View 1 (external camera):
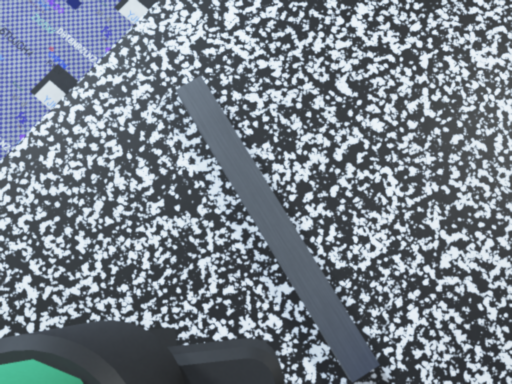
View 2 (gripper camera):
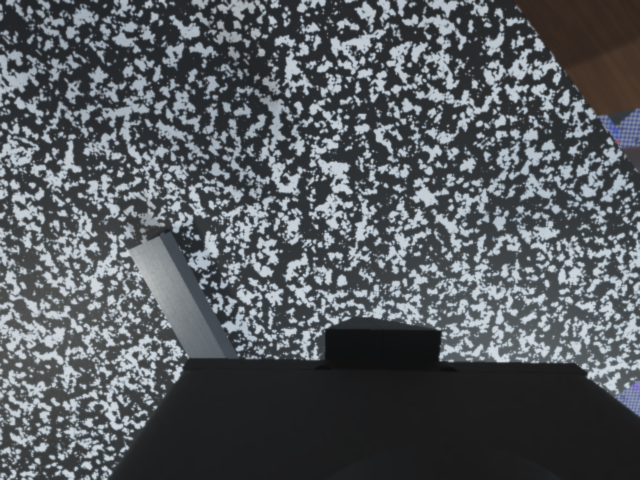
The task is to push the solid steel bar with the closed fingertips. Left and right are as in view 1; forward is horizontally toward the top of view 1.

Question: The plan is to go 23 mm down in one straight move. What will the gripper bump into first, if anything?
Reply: Nothing
